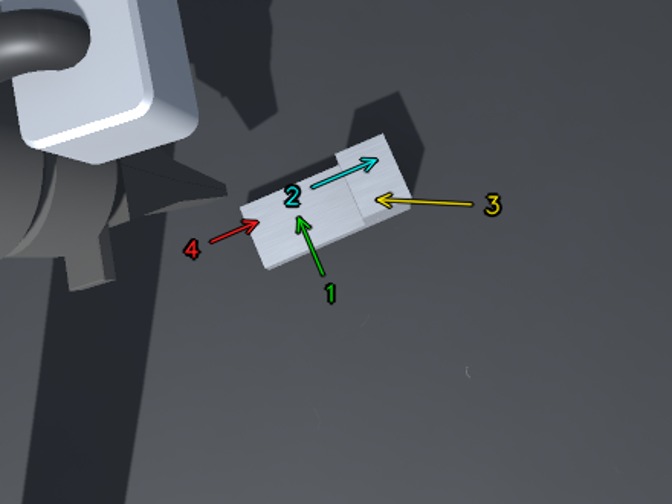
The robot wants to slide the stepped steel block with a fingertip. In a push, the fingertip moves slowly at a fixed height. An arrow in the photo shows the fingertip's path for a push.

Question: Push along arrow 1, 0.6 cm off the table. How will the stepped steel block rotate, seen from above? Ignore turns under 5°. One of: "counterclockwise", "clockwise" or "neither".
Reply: clockwise
